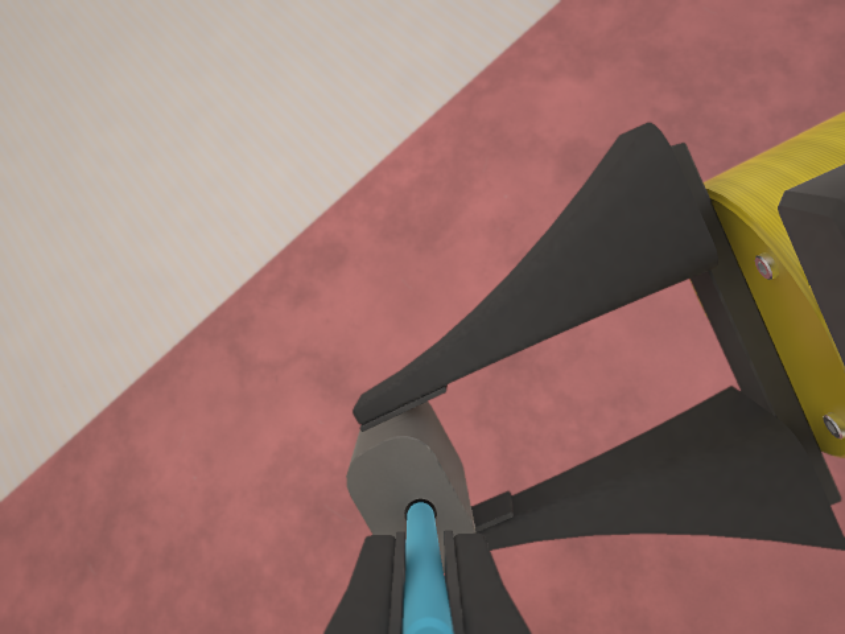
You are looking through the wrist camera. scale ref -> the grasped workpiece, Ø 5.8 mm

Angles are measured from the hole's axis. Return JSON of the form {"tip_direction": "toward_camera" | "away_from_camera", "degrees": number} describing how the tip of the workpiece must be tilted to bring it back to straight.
{"tip_direction": "toward_camera", "degrees": 15}
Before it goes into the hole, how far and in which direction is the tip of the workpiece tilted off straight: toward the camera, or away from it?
15° away from the camera
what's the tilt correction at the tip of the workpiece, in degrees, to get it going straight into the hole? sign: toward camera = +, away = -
+15°
